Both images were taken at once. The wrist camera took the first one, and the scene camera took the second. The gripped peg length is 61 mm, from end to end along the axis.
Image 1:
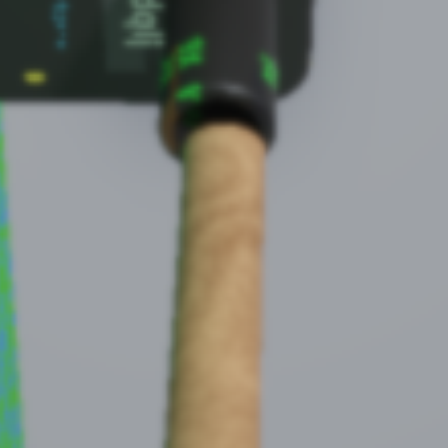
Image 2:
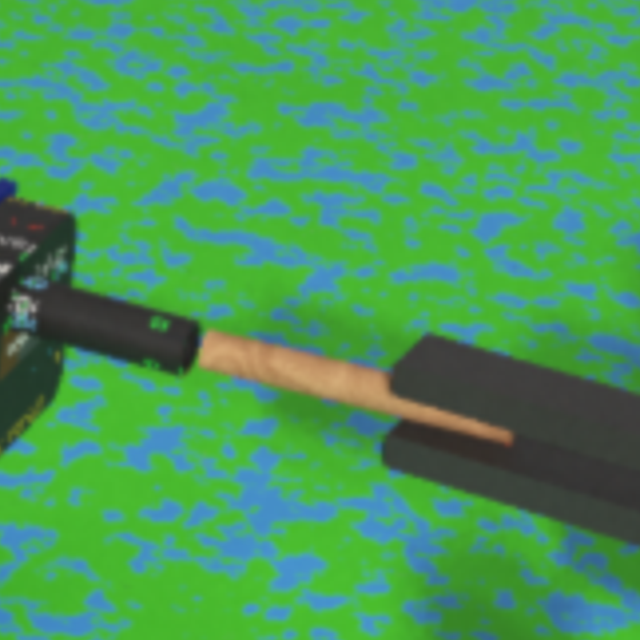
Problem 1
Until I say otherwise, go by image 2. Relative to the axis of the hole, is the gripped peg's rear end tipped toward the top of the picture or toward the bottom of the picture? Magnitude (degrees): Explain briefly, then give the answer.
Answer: Leading end at (205, 348)
30 mm back along its center line: (355, 385)
If it were straight, that would be at (351, 388)
The difference has a component of 4.5 px toward the top of the picture
At about 5.22 px/mm, that's 4.5 / 5.22 = 0.9 mm
Its rear end leans asin(0.9 / 30) = 2° that way, so its leading end points toward the bottom of the picture
=> 2° up
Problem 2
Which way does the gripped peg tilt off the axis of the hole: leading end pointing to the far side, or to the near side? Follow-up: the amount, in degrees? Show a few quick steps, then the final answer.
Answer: If it were straight, the gripped peg would be seen about 74° from end-on
It's seen about 80° from end-on
Its rear end leans 80 - 74 = 6° to the far side, so its leading end points to the near side
=> 6° to the near side
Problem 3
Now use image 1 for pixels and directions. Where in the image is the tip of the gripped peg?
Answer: (224, 153)
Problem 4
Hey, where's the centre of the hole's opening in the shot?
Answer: (217, 132)
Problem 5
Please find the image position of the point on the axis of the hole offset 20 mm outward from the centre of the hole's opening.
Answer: (214, 284)
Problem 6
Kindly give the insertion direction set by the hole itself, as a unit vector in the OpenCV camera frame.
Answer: [0.02, -0.59, 0.81]
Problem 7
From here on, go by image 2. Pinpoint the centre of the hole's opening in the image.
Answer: (191, 349)
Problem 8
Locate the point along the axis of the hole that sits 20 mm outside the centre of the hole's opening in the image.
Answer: (288, 375)
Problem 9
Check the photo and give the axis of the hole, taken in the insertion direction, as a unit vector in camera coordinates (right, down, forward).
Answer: [-0.92, -0.23, 0.32]
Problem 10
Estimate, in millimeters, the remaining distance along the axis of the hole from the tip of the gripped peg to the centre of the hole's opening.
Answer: 2.6 mm
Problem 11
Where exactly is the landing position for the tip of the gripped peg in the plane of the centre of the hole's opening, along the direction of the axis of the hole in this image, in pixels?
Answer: (192, 345)
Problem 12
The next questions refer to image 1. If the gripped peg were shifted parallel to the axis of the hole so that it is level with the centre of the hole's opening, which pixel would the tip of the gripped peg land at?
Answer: (224, 135)
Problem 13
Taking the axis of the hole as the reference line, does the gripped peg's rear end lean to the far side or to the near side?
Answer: far side
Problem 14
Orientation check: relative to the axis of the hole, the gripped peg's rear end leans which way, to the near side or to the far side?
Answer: far side
